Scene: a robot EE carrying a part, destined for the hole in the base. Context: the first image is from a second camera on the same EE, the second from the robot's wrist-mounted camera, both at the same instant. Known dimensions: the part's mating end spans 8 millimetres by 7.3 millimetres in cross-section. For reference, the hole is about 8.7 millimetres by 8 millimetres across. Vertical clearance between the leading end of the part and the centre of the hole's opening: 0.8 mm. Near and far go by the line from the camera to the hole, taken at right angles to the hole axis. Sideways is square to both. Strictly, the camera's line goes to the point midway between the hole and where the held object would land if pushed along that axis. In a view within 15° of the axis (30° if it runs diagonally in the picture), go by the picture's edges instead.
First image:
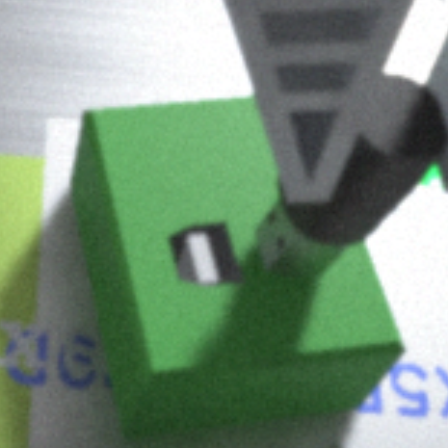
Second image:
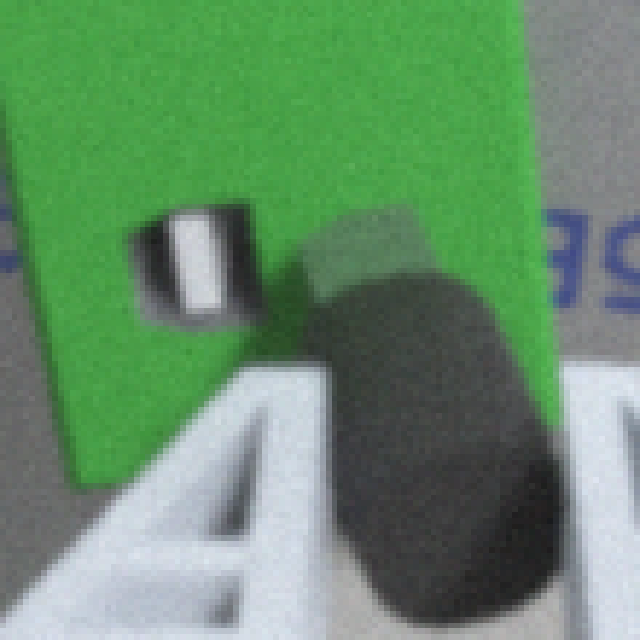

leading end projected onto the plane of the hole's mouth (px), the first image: [284, 252]
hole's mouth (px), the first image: [203, 254]
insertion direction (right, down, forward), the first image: [-0.07, 0.57, 0.82]
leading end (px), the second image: [361, 267]
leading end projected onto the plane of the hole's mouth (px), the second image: [361, 262]
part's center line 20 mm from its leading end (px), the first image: [355, 166]

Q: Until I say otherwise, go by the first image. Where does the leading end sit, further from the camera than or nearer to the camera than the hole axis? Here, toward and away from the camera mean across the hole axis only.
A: further

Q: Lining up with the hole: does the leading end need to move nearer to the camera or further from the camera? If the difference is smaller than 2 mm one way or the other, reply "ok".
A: nearer
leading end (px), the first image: [285, 249]
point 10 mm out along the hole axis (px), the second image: [191, 345]
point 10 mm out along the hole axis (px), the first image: [220, 214]

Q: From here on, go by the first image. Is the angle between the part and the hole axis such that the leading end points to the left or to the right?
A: left

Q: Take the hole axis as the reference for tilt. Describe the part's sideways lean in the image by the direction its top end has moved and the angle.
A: Right, 8°
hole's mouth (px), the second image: [196, 270]
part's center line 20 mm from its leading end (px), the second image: [425, 432]
